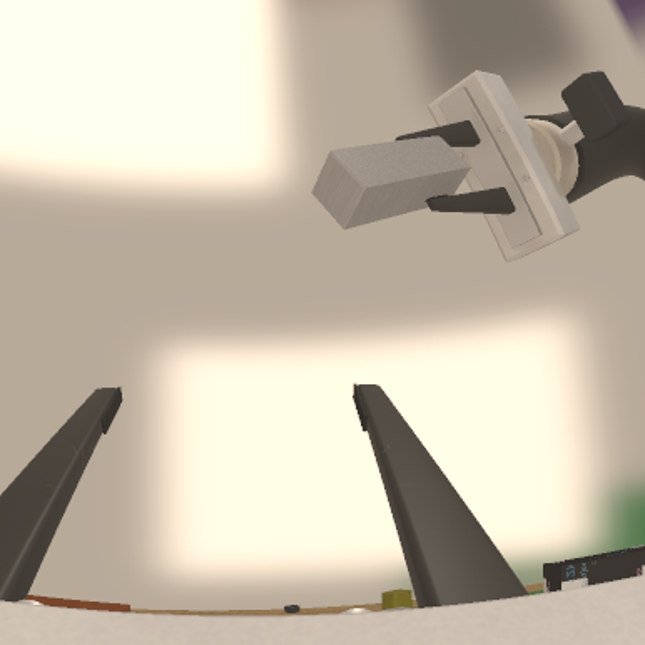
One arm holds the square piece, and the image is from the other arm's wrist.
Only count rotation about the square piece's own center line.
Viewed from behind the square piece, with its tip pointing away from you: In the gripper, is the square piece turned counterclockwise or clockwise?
Clockwise
